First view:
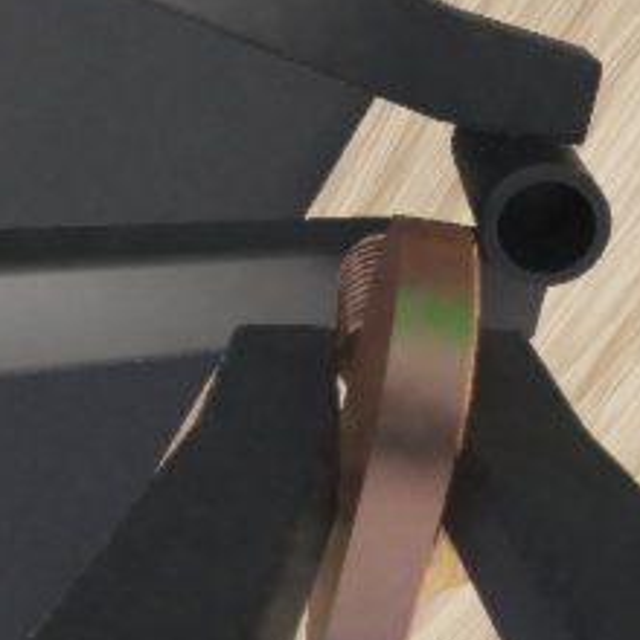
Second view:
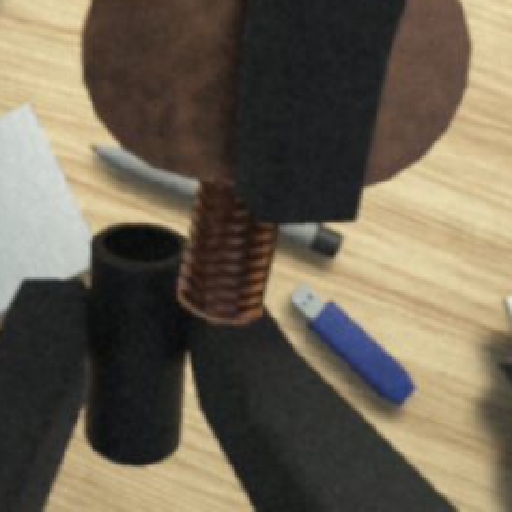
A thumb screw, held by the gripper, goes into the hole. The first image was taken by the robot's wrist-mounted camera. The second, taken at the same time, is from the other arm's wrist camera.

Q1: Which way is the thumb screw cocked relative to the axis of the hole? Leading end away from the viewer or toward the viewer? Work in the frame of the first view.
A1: Toward

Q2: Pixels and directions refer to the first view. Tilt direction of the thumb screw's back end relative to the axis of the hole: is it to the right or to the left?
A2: Left
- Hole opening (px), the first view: [546, 227]
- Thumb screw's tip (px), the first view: [386, 273]
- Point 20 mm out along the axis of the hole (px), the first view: [588, 311]
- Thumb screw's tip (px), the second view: [218, 302]
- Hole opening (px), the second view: [141, 243]
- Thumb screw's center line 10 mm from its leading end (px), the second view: [235, 223]
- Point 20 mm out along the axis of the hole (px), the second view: [148, 98]
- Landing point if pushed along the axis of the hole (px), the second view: [218, 307]
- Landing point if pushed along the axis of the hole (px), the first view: [386, 270]

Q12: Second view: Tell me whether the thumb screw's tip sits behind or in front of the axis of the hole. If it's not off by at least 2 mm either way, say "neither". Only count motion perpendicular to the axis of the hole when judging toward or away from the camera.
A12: In front

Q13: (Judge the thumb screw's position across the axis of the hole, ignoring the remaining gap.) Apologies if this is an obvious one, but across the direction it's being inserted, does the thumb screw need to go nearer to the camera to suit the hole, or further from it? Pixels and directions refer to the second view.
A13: further
